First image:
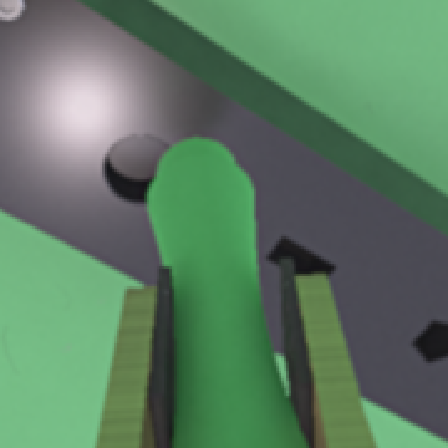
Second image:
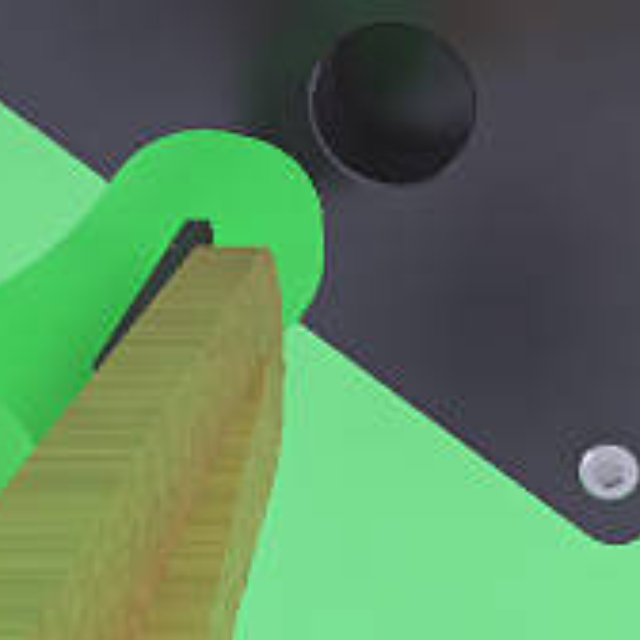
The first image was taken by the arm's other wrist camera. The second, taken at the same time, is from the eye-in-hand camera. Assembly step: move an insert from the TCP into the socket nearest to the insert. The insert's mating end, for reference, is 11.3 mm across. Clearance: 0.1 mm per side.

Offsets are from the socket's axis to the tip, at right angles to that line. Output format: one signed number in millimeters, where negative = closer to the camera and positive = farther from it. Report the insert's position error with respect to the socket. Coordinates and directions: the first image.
-5.3

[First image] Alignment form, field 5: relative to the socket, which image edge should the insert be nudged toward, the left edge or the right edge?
Left edge

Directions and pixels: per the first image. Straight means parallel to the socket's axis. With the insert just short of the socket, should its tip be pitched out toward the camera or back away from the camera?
Back away from the camera

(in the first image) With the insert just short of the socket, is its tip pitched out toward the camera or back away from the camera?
Out toward the camera

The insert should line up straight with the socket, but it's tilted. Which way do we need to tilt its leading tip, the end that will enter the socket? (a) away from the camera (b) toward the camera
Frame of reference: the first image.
a
